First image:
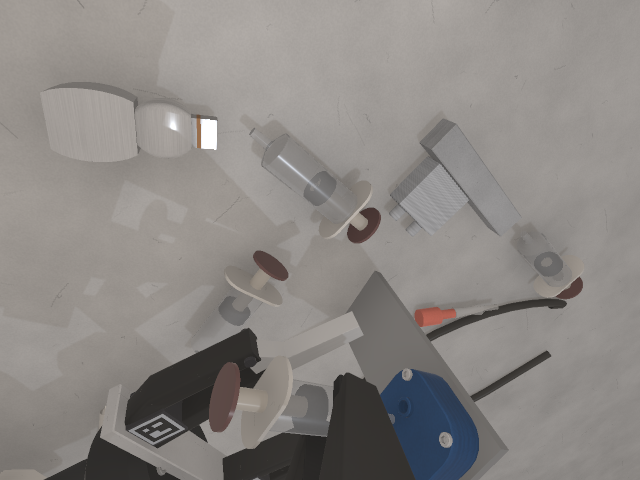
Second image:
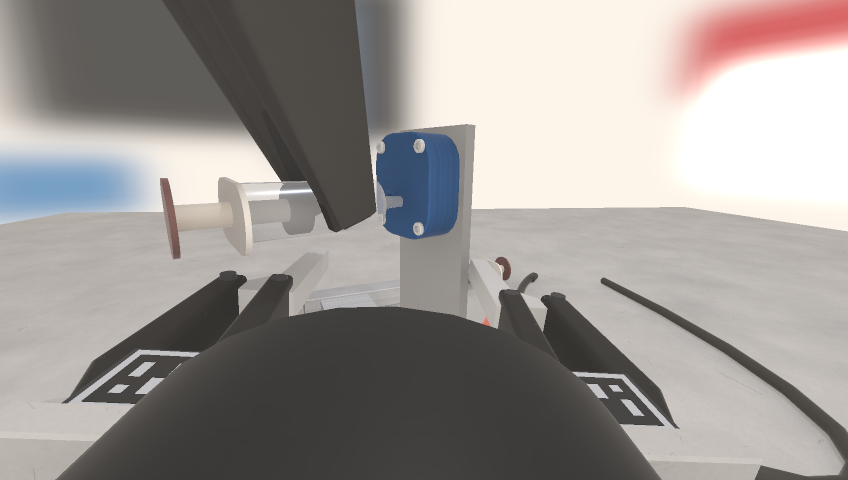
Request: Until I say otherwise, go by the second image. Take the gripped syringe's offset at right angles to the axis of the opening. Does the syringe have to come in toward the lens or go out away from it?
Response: out
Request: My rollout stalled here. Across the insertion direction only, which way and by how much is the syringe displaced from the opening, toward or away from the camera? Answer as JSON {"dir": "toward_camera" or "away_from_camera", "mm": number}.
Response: {"dir": "toward_camera", "mm": 8}
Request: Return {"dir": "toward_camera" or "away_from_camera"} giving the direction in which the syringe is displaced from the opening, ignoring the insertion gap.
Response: {"dir": "toward_camera"}
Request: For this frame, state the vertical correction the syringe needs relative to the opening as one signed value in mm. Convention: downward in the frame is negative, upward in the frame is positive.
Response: +1 mm
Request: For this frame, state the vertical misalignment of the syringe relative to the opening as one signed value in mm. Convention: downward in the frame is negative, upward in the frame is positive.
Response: -1 mm
